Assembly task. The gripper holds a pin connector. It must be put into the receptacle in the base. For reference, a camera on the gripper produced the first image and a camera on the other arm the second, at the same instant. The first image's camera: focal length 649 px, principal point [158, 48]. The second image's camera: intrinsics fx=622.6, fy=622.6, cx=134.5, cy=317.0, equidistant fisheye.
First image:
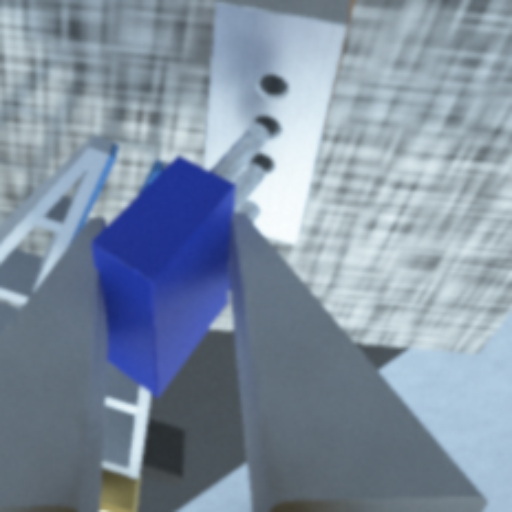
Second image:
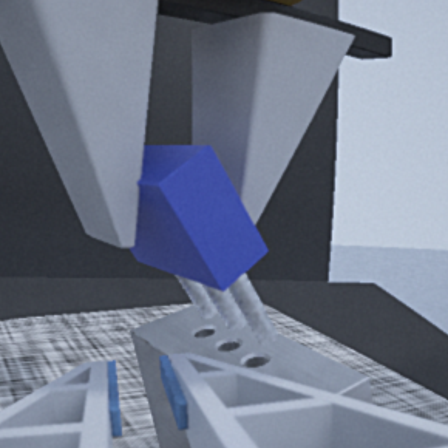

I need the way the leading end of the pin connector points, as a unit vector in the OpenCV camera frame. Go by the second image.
[0.51, 0.73, 0.46]

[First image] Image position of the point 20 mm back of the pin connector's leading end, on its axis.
[206, 230]

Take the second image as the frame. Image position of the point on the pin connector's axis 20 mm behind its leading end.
[198, 259]

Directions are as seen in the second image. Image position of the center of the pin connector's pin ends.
[237, 324]

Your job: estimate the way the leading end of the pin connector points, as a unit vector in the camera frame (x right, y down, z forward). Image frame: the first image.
[0.60, -0.47, 0.64]

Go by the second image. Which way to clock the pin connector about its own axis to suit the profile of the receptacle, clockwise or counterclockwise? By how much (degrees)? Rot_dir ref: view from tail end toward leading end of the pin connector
3 degrees clockwise

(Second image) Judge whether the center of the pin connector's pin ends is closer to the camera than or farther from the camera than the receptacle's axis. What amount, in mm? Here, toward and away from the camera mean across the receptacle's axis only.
6 mm closer

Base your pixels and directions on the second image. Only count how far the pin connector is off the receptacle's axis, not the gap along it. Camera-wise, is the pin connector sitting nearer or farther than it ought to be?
nearer

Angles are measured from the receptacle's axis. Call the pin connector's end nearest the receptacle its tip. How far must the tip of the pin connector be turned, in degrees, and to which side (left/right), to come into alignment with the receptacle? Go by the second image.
17 degrees, left

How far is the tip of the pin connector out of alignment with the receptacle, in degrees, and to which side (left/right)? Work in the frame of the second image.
17 degrees, right

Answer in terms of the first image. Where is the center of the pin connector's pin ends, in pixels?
[256, 172]

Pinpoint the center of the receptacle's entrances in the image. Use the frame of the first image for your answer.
[266, 127]

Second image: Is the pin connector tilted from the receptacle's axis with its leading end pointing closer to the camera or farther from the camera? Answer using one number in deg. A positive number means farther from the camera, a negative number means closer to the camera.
+10

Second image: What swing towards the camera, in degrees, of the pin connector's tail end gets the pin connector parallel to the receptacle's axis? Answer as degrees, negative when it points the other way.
-10

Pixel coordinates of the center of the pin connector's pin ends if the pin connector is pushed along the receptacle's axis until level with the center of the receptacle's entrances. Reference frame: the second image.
[242, 353]

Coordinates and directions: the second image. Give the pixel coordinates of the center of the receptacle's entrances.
[228, 344]

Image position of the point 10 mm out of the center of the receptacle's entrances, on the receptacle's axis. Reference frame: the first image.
[258, 158]

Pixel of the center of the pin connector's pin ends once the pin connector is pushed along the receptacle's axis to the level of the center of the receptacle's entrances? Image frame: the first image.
[262, 148]

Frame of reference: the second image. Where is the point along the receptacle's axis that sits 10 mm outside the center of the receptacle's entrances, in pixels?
[221, 308]
